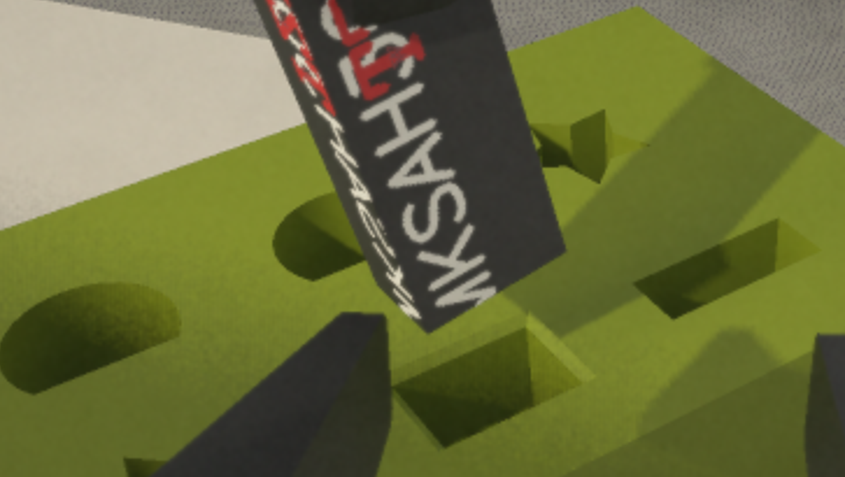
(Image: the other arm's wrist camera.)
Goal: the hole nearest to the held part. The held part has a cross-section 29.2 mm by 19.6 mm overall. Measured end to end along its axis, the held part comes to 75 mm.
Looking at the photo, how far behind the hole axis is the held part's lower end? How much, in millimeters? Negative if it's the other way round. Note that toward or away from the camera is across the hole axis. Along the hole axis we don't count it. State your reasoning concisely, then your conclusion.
Tip at [472, 271], hole at [486, 377]
Gap along the axis ≈ 25.7 mm
Pushed straight in, it lands at [485, 377]
Its miss has a component of 0.2 px toward the viewer
Scale that way ≈ 3.51 px/mm
Offset = 0.2 / 3.51 = 0.1 mm
So: -0.1
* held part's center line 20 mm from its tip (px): [438, 179]
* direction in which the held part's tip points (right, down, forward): [0.20, 0.69, 0.70]
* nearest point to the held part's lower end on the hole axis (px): [473, 270]
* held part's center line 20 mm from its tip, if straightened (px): [460, 176]
